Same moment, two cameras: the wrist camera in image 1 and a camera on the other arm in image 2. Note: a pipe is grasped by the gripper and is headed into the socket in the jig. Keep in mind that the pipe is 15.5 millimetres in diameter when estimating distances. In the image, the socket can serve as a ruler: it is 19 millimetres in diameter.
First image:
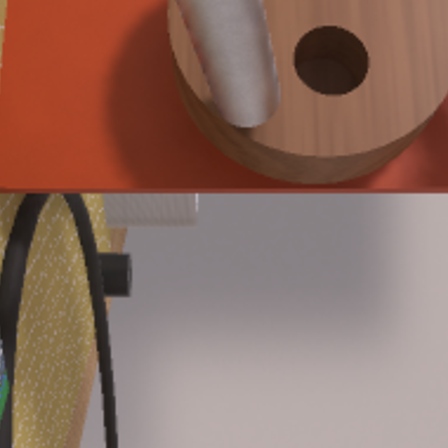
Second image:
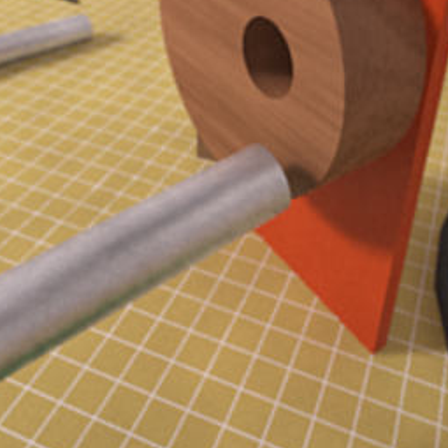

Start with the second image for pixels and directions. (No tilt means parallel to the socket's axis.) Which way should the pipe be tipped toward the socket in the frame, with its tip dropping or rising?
dropping
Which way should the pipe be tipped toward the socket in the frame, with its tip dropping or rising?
dropping
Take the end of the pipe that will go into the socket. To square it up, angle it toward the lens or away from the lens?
Away from the lens
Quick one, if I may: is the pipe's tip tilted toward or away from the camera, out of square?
Toward
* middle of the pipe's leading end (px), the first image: (247, 96)
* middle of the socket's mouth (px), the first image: (331, 60)
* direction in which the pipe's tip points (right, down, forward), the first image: [0.15, 0.32, 0.94]
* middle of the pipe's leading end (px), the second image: (269, 176)
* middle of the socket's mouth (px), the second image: (266, 58)
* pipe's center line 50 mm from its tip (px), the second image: (30, 309)
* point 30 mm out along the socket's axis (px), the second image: (139, 96)
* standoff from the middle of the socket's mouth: 6.9 mm
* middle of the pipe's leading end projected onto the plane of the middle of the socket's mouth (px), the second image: (294, 165)
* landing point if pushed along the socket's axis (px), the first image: (246, 106)
